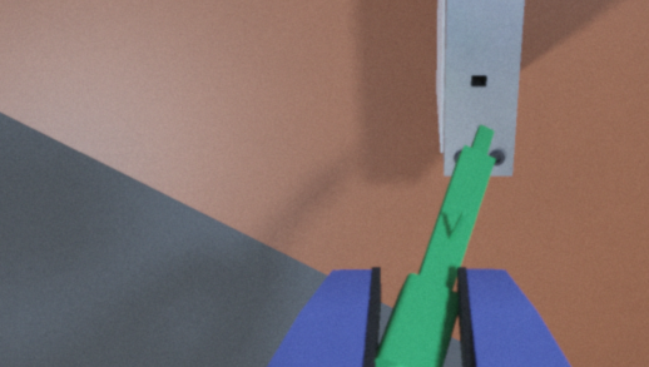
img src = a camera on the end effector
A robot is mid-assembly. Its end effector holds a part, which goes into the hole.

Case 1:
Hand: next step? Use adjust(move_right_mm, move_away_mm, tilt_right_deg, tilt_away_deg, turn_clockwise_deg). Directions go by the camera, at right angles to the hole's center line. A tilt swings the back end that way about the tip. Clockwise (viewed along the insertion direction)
adjust(1.0, -3.4, 15, -6, -22)
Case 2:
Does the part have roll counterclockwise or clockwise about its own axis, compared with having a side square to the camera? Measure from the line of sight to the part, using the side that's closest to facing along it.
Clockwise
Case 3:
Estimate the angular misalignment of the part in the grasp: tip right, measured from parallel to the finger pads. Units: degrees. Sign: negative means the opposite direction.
13
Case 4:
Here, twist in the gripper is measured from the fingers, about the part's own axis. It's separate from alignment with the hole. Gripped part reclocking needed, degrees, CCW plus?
+21°
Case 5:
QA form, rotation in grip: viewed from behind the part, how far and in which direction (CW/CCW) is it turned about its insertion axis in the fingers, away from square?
21° CW
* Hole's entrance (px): (478, 81)
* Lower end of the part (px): (485, 131)
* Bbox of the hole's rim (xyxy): [470, 75, 487, 87]
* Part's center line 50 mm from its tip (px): (438, 270)
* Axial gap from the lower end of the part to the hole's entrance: 26.2 mm
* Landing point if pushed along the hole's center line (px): (477, 94)
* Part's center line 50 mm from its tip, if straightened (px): (506, 236)
